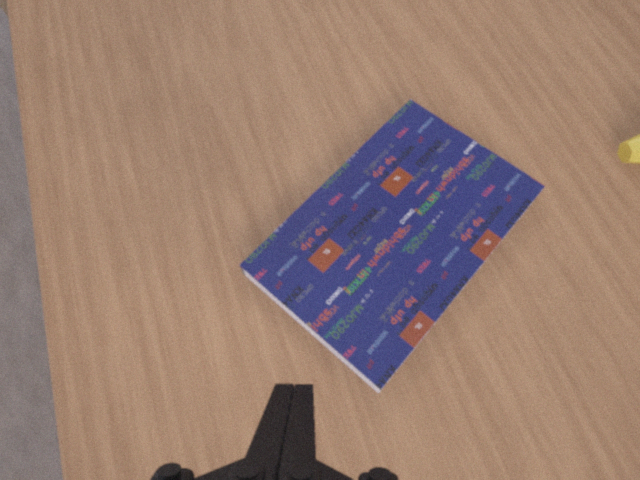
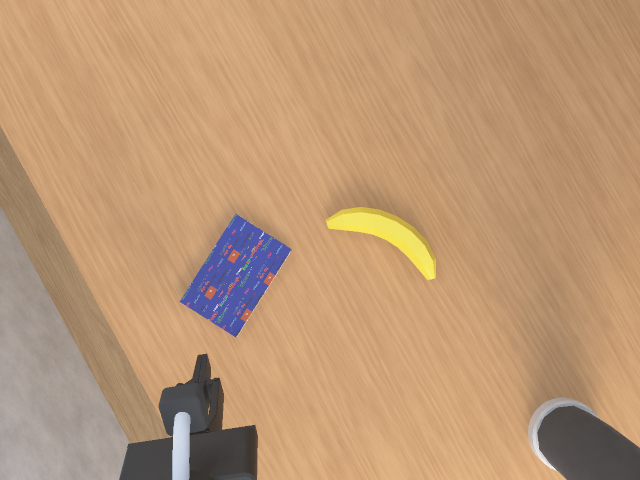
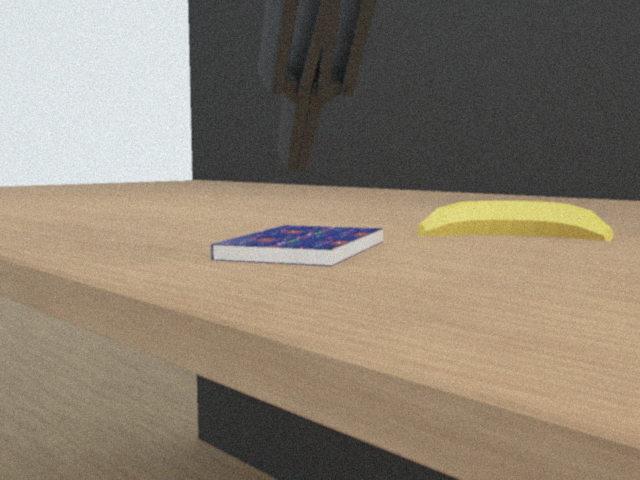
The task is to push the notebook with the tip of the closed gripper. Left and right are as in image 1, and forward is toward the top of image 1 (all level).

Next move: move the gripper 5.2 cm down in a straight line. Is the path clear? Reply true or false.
true
